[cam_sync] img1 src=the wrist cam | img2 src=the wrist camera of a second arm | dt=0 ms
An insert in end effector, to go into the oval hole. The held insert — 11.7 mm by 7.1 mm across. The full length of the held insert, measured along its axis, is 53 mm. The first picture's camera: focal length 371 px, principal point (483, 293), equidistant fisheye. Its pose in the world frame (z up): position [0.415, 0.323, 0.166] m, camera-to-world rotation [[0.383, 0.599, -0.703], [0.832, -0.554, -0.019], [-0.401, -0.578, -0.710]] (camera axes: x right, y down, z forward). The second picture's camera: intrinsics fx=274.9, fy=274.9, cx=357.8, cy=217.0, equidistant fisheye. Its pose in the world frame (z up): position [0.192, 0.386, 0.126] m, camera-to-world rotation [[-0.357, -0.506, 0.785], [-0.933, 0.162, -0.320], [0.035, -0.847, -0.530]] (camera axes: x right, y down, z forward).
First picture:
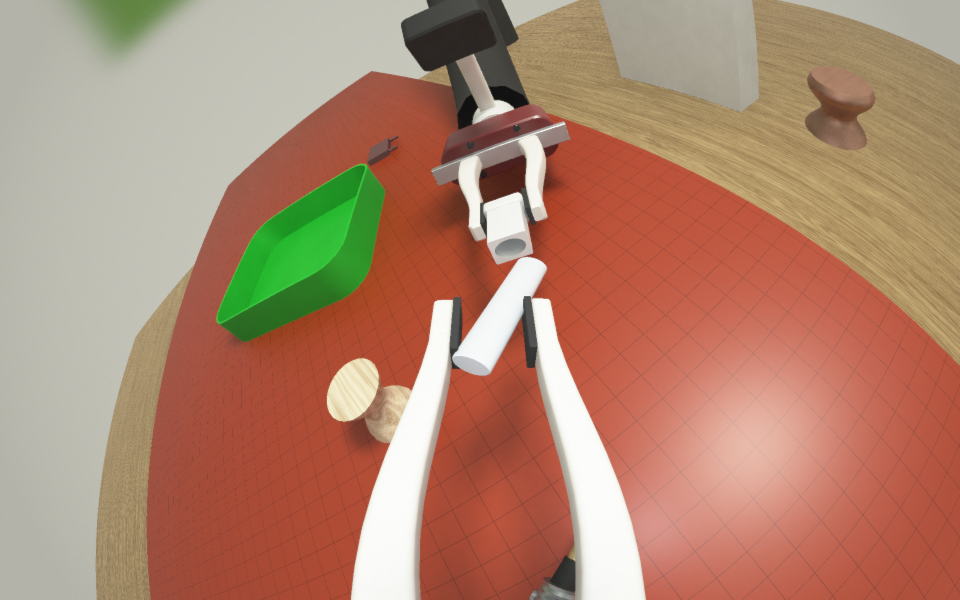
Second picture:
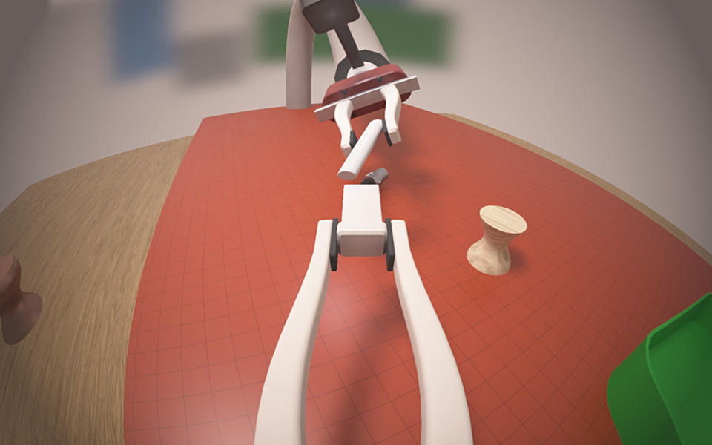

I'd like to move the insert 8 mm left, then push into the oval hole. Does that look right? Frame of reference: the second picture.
No. That move goes the wrong way. Swing the insert's rear end 20.8 deg left and 12.7 deg away from the camera, pivoting on its tip. Twist it 20.9 deg counterclockwise, as seen from its rear end. Shift the insert 8 mm right. Then guide it straight in.

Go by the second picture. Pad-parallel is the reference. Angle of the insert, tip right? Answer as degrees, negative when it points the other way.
-24.0
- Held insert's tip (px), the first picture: (532, 265)
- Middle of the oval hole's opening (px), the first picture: (510, 248)
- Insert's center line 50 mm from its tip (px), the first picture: (475, 358)
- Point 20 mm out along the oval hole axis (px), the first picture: (513, 278)
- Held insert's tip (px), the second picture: (346, 175)
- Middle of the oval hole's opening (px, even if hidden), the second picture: (361, 194)
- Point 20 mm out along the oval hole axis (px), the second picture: (361, 172)
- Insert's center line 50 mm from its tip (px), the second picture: (376, 126)
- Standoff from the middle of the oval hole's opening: 16 mm
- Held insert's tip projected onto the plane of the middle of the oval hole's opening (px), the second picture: (345, 194)
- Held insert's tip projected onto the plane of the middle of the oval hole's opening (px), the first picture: (527, 241)

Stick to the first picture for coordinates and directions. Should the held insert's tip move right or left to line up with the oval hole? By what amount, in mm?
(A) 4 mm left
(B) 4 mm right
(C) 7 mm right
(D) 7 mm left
D

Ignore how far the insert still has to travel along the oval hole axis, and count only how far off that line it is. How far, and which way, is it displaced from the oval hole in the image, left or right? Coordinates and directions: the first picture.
7 mm right
